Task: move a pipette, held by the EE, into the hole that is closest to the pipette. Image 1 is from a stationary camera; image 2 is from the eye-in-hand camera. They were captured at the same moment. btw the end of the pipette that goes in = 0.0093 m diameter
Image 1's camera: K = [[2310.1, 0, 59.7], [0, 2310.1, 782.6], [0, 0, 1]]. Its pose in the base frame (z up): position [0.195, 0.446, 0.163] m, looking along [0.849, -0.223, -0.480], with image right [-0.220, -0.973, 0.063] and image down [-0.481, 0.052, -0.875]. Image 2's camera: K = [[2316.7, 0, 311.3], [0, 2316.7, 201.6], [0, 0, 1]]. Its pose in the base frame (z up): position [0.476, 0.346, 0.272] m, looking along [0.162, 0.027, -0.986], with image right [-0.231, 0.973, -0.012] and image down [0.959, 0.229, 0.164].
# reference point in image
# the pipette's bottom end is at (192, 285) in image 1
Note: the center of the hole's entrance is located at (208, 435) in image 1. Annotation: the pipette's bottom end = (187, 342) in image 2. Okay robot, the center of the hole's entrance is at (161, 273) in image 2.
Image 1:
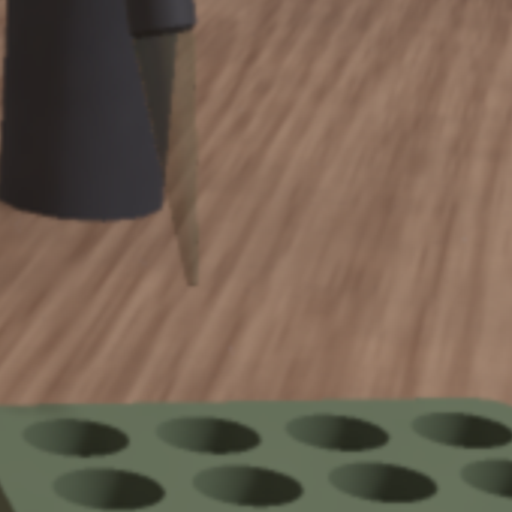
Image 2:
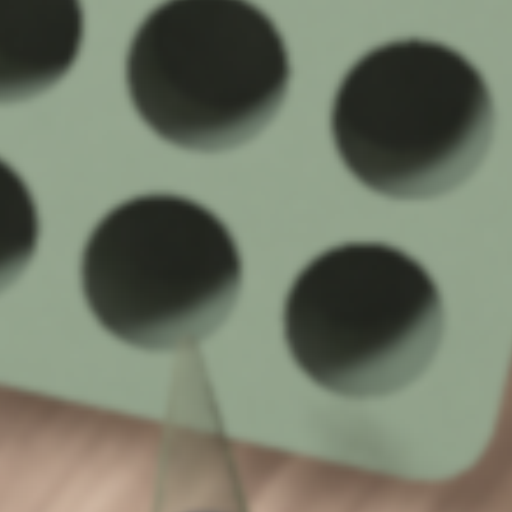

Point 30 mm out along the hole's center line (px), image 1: (226, 247)
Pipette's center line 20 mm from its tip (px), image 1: (177, 151)
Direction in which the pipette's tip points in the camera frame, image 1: [0.14, 0.94, 0.30]
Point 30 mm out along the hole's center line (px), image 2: (136, 337)
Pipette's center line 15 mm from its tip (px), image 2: (193, 422)
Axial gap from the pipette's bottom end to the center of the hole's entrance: 24 mm
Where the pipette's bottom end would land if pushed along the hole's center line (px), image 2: (202, 290)
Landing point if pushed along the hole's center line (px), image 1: (179, 433)

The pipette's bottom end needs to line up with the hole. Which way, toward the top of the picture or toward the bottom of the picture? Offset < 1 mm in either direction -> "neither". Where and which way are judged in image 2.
Up

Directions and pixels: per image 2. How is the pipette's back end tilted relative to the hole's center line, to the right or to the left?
Right

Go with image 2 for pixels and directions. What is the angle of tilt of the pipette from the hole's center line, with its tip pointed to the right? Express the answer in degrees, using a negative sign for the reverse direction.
-5

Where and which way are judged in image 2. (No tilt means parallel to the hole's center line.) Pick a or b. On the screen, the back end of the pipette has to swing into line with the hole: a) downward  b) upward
b

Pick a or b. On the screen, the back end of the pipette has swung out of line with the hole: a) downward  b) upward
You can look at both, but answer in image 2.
a

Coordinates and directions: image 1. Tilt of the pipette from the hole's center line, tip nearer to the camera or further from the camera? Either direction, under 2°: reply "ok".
Nearer

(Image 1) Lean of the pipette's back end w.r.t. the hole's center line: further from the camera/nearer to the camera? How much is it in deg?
10° further
